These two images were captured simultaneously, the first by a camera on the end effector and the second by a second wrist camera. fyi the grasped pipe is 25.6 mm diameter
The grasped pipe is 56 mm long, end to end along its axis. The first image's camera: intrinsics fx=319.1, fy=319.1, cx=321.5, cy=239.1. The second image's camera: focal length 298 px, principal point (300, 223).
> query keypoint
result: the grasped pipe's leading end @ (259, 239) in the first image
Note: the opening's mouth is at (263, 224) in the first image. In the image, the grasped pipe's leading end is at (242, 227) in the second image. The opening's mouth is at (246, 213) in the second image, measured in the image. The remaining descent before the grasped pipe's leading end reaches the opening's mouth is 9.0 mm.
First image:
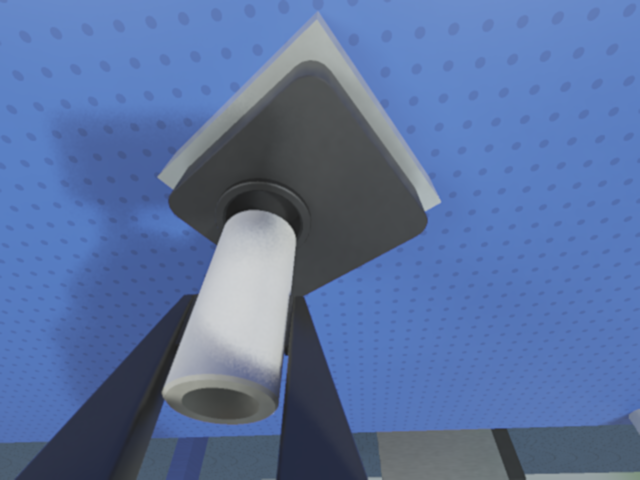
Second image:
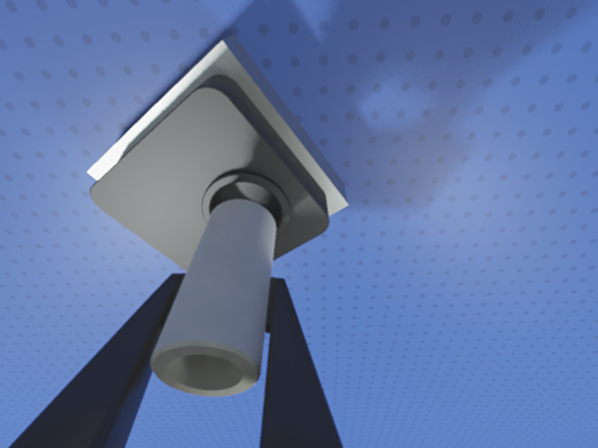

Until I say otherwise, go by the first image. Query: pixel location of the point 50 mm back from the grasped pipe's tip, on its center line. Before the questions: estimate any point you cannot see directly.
(227, 377)
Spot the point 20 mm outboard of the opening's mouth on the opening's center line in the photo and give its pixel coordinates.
(254, 261)
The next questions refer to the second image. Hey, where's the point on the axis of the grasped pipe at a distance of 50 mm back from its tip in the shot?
(212, 349)
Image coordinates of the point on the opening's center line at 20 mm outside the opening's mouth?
(238, 246)
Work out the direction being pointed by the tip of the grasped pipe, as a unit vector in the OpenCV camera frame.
[0.00, -0.60, 0.80]
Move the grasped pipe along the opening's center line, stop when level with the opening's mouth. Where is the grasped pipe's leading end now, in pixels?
(246, 213)
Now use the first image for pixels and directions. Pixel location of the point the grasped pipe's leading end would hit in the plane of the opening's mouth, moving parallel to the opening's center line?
(263, 223)
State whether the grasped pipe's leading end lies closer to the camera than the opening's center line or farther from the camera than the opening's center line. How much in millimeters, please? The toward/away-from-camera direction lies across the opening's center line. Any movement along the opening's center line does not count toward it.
0.0 mm
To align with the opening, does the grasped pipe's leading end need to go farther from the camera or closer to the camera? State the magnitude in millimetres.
0.0 mm
